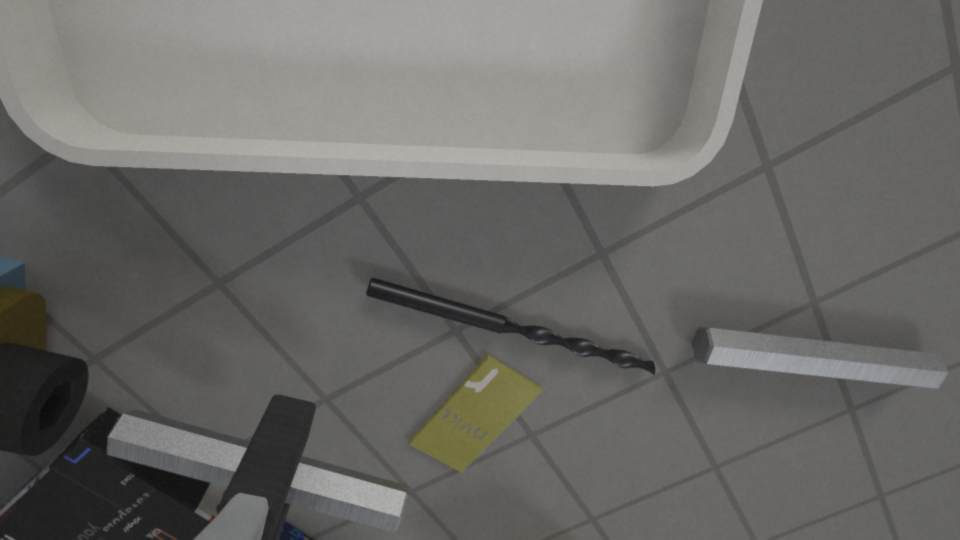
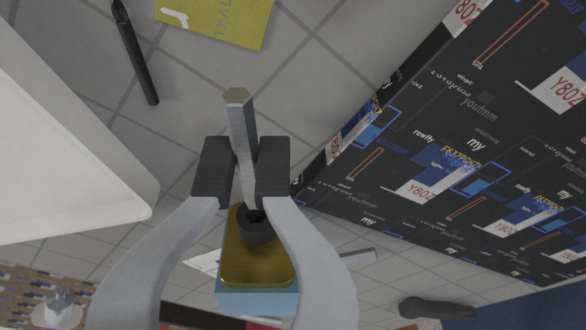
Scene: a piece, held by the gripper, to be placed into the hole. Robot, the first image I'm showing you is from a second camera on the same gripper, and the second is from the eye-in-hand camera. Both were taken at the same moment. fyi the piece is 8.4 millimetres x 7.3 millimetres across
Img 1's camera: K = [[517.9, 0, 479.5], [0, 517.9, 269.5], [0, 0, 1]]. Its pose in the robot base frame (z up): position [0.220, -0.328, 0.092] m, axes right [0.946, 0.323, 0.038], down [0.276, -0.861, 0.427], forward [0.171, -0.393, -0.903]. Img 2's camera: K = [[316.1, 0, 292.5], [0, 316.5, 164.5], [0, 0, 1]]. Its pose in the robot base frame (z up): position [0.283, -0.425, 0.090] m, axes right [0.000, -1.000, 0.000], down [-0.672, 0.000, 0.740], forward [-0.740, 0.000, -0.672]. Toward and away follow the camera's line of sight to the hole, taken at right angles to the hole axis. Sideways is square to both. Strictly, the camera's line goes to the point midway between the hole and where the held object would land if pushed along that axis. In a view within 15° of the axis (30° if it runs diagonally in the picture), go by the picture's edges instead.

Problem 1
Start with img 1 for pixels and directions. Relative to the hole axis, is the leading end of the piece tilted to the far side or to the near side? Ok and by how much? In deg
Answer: far side, 3 deg
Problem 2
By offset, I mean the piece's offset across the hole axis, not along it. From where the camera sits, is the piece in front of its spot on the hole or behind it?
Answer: in front
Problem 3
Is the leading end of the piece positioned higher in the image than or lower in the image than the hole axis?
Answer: lower
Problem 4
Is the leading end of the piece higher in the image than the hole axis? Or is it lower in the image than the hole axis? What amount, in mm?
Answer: lower, 2 mm
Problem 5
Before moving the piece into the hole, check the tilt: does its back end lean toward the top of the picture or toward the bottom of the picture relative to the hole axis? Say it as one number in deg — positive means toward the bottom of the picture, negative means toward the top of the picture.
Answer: 3
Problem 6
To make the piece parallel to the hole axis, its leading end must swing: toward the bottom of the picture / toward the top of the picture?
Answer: down
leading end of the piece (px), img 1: (119, 430)
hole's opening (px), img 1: (57, 405)
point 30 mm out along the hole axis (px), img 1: (231, 442)
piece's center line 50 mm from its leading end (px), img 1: (388, 504)
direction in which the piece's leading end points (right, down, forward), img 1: [-0.95, -0.31, -0.09]
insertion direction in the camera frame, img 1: [-0.95, -0.28, -0.17]
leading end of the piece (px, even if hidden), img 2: (255, 201)
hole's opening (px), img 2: (256, 214)
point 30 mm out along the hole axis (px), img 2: (249, 166)
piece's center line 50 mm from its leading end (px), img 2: (237, 103)
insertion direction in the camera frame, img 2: [0.00, 0.67, 0.74]
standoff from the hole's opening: 11 mm
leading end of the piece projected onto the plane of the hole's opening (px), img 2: (258, 217)
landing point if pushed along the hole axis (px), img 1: (50, 416)
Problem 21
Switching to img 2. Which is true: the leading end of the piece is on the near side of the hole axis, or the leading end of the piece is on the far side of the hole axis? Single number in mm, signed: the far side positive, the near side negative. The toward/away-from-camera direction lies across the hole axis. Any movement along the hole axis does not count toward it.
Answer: -2
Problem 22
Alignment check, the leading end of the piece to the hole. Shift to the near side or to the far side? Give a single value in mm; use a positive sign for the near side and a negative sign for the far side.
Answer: -2
